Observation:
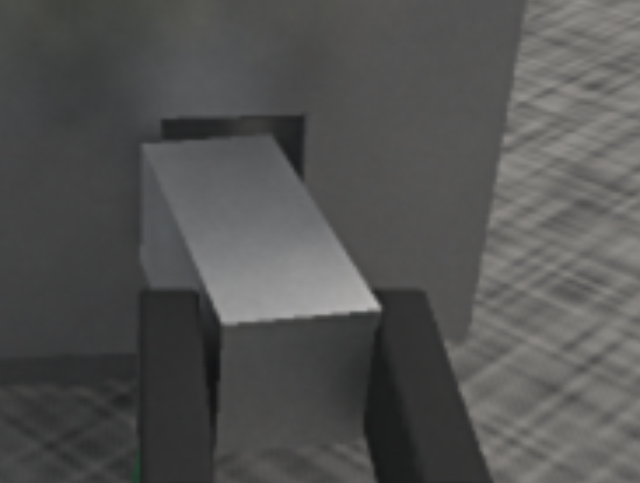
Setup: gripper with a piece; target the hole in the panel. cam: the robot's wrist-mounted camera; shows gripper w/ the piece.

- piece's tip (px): (204, 198)
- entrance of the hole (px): (231, 184)
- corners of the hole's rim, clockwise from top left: (162, 120), (307, 116), (296, 244), (159, 248)
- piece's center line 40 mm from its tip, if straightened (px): (249, 362)
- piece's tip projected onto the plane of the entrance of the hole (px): (203, 194)
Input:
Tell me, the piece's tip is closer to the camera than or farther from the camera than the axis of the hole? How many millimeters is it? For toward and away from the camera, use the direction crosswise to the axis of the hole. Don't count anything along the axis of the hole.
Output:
farther, 0.3 mm
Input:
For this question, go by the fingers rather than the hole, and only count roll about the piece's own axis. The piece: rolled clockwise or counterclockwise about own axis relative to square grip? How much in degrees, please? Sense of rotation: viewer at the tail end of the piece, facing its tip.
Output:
0°
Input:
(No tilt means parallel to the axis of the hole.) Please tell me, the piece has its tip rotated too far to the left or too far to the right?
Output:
Too far to the left.
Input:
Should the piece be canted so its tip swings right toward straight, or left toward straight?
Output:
Right
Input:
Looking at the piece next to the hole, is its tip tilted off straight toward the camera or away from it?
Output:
Its tip is tilted off toward the camera.
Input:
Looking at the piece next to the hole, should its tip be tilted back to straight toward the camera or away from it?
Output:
Its tip should be tilted back away from the camera.
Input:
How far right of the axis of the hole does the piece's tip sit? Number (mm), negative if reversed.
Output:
-4.0
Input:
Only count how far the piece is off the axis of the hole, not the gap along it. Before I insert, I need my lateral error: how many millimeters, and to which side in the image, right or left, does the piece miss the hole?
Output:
4.0 mm, left
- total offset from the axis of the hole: 4.0 mm
